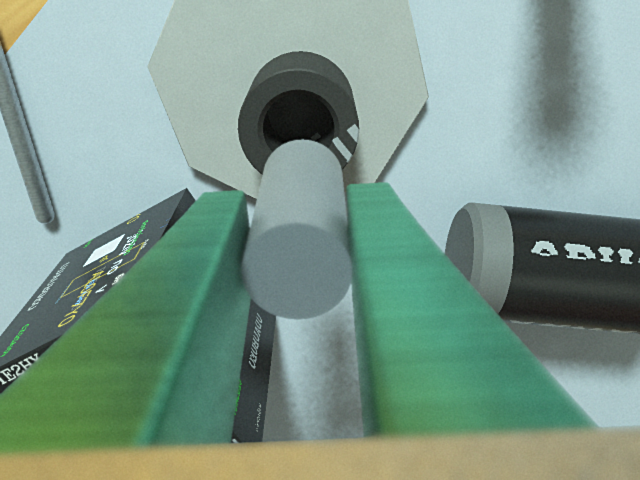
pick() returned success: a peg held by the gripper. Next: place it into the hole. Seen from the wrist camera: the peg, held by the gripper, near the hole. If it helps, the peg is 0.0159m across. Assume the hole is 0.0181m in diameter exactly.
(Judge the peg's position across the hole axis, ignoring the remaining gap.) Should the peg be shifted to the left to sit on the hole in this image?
Yes
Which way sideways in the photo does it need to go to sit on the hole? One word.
left
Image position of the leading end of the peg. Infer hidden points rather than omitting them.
(302, 178)
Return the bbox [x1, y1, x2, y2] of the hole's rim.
[262, 94, 334, 165]
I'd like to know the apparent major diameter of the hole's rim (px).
72 px
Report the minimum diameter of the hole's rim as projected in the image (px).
70 px
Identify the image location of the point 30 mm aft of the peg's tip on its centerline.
(298, 246)
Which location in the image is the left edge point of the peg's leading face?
(263, 174)
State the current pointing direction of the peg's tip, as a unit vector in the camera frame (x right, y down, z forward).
[0.00, -0.45, 0.89]
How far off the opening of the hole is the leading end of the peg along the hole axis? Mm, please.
33 mm
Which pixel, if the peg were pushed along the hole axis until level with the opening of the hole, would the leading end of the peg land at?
(305, 130)
